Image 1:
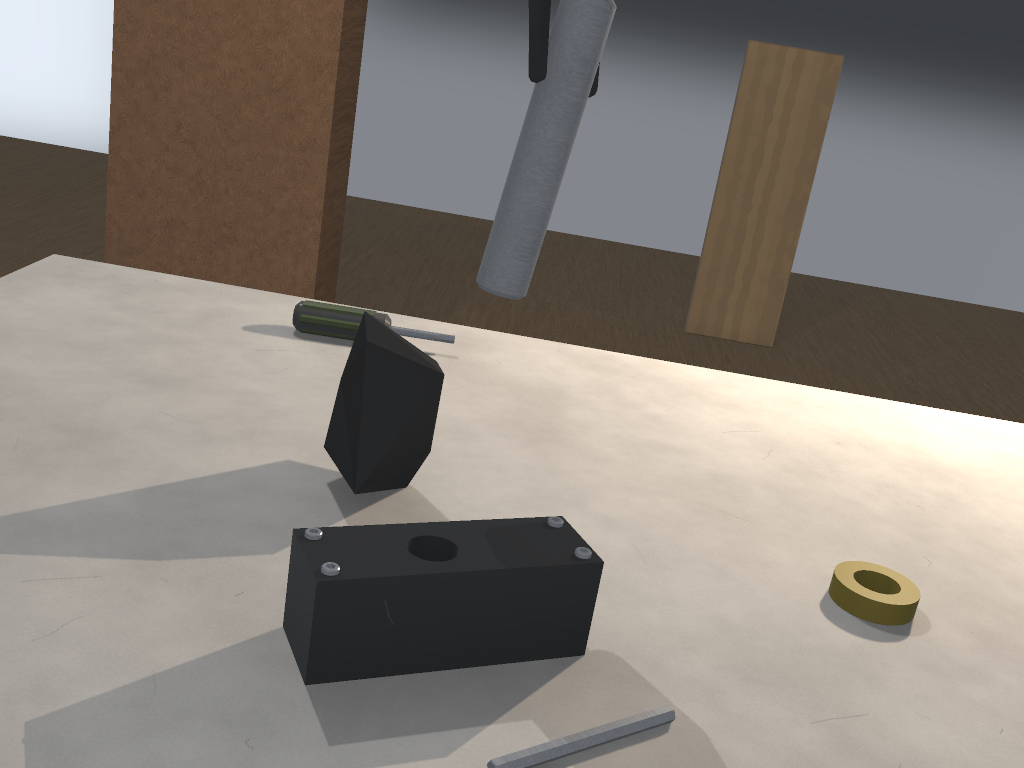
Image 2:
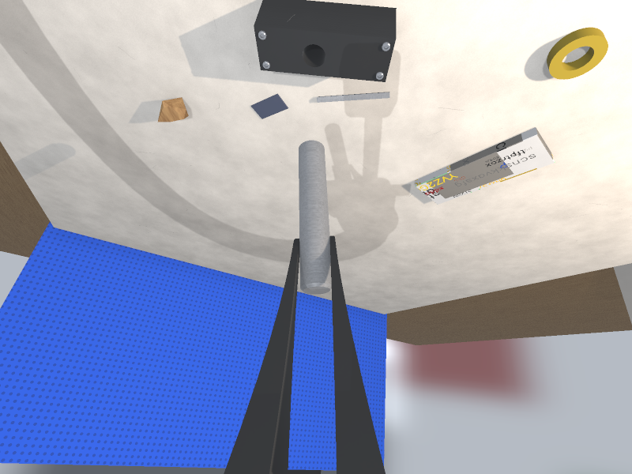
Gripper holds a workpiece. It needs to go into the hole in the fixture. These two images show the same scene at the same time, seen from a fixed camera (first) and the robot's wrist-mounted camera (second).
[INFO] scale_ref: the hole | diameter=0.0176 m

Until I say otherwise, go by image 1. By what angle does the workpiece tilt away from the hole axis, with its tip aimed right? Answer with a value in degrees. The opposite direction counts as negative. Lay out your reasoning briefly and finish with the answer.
Tip at (499, 292)
50 mm back along its center line: (548, 132)
If it were straight, that would be at (526, 128)
The difference has a component of 23.4 px right
At about 3.4 px/mm, that's 23.4 / 3.4 = 6.9 mm
Its tail end leans asin(6.9 / 50) = 8° that way, so its tip points left
Final answer: -8
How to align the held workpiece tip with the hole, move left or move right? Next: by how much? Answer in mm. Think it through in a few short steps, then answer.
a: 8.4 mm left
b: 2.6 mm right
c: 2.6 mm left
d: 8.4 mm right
Tip at (499, 292), hole at (432, 548)
Gap along the axis ≈ 88.4 mm
Pushed straight in, it lands at (458, 546)
Its miss has a component of 25.3 px right
Scale that way ≈ 3.02 px/mm
Offset = 25.3 / 3.02 = 8.4 mm
Final answer: a
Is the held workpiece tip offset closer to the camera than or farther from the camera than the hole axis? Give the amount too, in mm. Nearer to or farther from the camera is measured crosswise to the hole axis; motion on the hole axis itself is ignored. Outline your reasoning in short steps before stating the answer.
Image 1: tip at (499, 292), hole at (432, 548)
Image 2: tip at (311, 147), hole at (314, 56)
Let g be the gap along the axis, d the offset away from image 1's camera, and s the offset to the right in image 1
s ≈ 8.4 mm
In image 1 it looks 79.8 mm out along the axis: 0.88 g + 0.47 d - 0.01 s = 79.8
In image 2 it looks 48.0 mm out along the axis: 0.56 g - 0.8 d + 0.2 s = 48.0
Solving: g = 88.6 mm, d = 4.1 mm
Final answer: 4.1 mm farther
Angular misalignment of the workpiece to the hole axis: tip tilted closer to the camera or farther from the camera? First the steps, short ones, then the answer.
If it were straight, the workpiece would be seen about 76° from end-on
It's seen about 80° from end-on
Its tail end leans 80 - 76 = 4° farther from the camera, so its tip points closer to the camera
Final answer: Closer
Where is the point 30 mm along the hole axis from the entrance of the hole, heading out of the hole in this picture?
(445, 465)
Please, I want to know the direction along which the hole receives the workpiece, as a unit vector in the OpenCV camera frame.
[-0.16, 0.93, 0.33]
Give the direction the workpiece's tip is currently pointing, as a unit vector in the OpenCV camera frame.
[-0.29, 0.92, 0.25]
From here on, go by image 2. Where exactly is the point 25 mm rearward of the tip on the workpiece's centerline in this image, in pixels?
(312, 180)
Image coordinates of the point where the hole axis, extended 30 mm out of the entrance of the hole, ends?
(308, 83)
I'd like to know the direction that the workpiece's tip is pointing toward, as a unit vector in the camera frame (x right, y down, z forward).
[-0.03, -0.89, 0.45]
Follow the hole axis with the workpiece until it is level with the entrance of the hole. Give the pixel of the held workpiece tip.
(326, 56)
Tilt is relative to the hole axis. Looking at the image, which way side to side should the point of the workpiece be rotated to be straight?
Right
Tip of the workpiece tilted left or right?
Left
